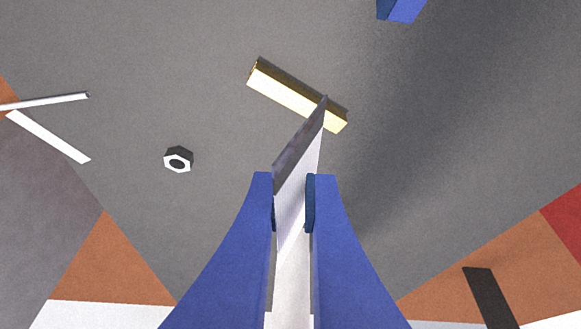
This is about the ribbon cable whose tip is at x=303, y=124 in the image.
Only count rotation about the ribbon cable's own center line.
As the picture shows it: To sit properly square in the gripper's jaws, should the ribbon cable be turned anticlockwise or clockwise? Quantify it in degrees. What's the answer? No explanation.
25 degrees anticlockwise
